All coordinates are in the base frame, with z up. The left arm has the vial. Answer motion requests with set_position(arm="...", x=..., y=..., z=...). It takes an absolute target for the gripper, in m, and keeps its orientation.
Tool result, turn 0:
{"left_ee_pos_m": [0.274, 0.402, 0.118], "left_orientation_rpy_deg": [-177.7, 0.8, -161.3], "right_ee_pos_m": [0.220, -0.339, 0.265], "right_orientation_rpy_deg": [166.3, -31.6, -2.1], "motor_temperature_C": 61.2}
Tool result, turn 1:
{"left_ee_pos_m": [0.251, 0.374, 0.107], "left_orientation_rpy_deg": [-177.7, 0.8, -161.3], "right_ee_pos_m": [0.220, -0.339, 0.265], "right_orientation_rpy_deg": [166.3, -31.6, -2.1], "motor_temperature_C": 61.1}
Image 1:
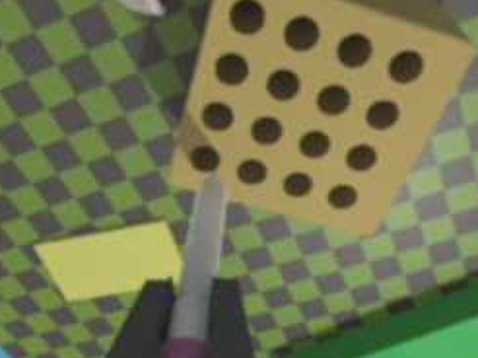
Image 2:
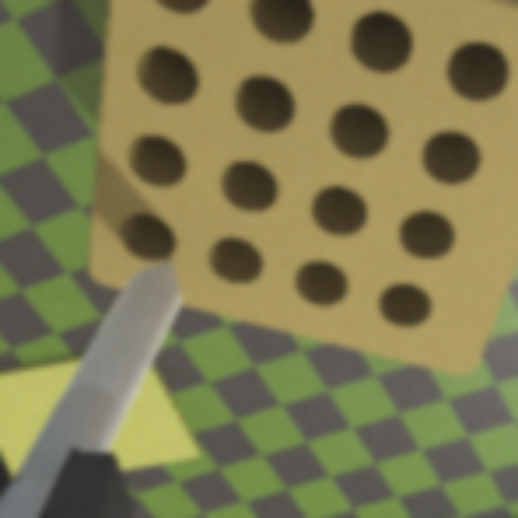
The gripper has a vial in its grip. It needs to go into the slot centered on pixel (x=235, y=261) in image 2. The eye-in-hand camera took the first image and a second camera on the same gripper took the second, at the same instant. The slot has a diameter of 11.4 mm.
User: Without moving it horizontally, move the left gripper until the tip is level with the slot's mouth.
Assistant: set_position(arm="left", x=0.251, y=0.374, z=0.105)
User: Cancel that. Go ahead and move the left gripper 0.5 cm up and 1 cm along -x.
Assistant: set_position(arm="left", x=0.241, y=0.374, z=0.112)
